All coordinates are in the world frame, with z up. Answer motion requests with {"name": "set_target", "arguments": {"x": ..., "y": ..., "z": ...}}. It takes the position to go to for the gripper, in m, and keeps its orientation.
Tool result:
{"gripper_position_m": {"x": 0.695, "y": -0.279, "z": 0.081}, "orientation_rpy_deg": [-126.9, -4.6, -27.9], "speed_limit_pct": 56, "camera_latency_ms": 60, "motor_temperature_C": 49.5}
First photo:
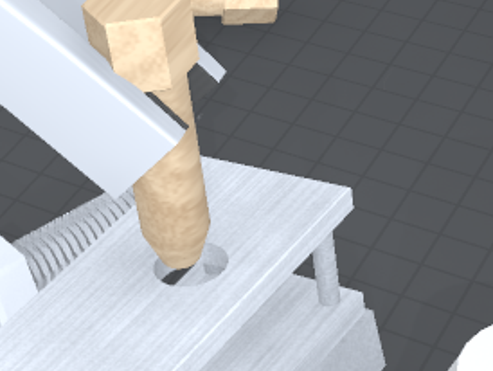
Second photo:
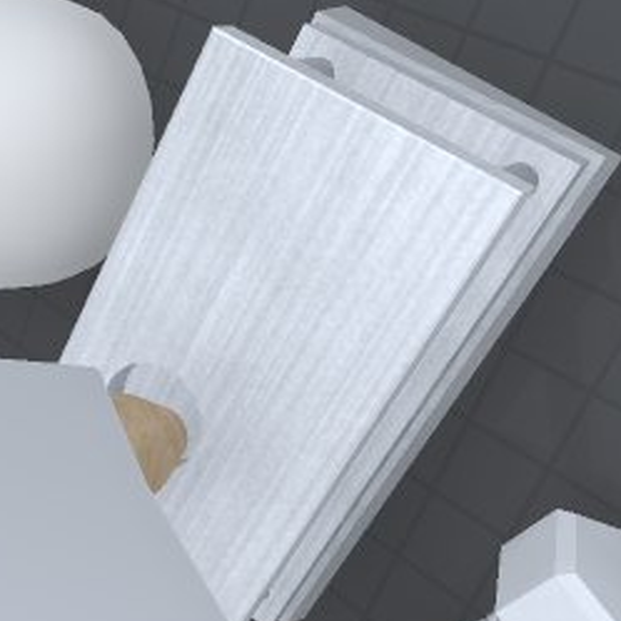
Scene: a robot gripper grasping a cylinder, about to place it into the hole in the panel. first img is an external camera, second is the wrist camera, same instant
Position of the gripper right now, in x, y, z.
{"x": 0.695, "y": -0.279, "z": 0.081}
